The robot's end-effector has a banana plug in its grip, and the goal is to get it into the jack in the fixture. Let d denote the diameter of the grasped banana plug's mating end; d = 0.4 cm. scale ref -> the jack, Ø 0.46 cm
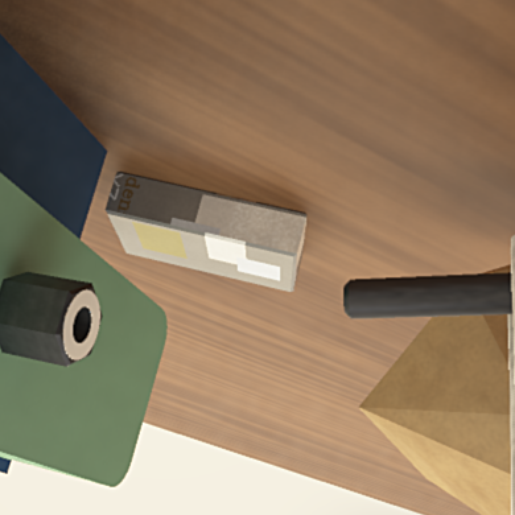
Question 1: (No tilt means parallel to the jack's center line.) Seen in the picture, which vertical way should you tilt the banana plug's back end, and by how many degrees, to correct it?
Down, 12°

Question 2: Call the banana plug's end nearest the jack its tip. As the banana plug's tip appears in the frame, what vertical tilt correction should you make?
Tip tilted up

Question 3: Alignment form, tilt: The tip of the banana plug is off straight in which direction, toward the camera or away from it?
The tip is off straight by 7° toward the camera.

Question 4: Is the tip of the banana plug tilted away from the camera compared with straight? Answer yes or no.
no

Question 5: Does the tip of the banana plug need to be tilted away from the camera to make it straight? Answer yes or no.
yes

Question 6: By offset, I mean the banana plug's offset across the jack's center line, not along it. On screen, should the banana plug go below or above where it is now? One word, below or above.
below

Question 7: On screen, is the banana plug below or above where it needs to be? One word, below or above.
above

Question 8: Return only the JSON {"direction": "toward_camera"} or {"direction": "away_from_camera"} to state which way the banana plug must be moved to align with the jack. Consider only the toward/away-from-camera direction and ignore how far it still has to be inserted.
{"direction": "away_from_camera"}

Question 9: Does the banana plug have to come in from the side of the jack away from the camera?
No
